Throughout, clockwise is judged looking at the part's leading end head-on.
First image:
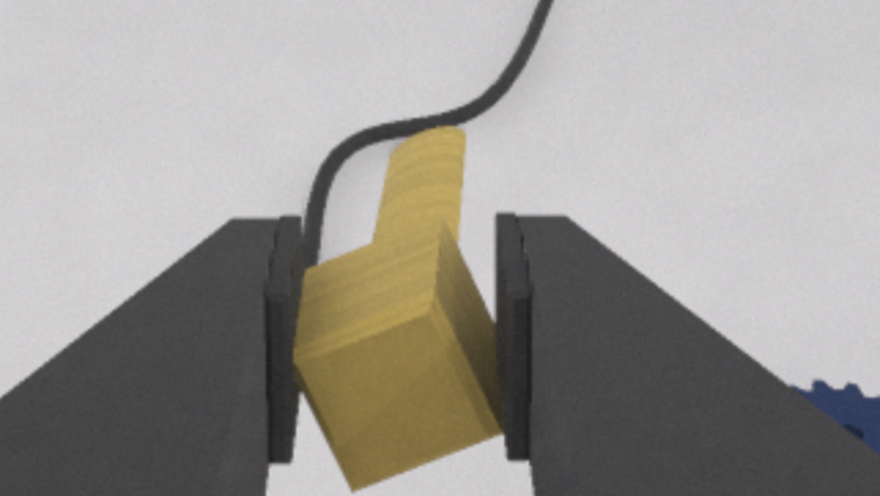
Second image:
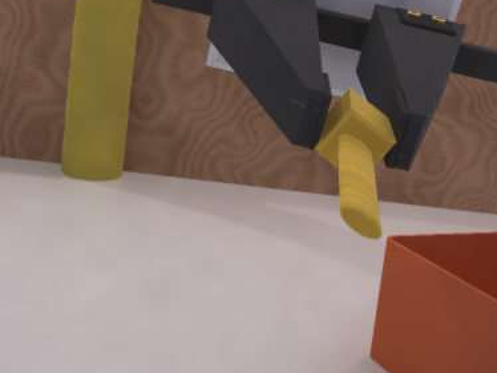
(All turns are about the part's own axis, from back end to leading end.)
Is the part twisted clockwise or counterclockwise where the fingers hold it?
clockwise
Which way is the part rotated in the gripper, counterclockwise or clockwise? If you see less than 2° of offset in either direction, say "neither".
clockwise
